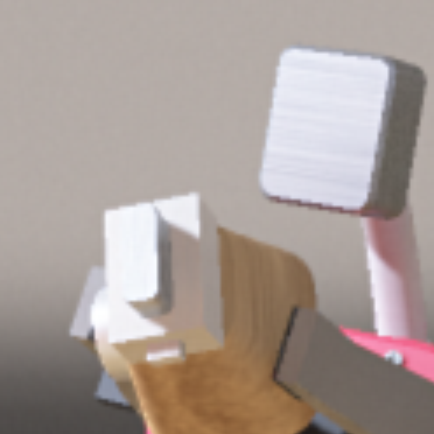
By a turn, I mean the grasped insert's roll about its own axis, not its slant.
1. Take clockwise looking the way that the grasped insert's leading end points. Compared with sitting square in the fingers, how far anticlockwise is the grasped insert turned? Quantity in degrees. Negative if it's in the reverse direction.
-23
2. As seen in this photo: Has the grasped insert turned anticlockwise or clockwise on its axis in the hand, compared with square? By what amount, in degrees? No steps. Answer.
23 deg anticlockwise
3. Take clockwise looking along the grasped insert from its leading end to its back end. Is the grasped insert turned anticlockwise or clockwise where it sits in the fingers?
Anticlockwise
